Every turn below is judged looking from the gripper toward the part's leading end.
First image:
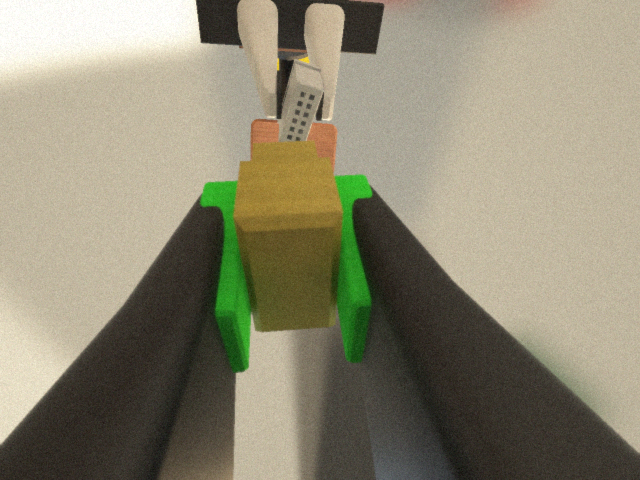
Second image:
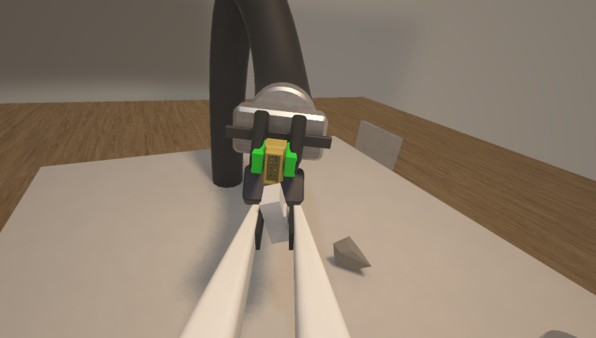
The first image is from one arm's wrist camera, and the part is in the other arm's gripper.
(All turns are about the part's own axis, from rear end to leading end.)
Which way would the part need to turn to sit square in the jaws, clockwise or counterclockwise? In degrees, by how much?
Clockwise, 14°
